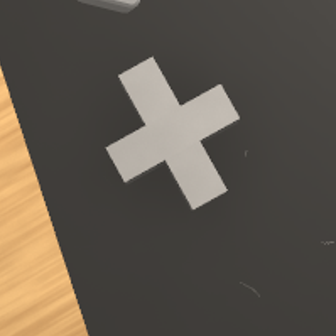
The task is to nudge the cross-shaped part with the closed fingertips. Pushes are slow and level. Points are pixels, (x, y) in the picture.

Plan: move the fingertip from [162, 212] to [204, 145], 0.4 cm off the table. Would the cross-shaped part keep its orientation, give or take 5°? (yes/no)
no

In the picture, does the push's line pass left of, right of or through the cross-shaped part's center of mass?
Right of it

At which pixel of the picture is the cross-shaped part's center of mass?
[172, 135]

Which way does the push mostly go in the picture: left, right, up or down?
up
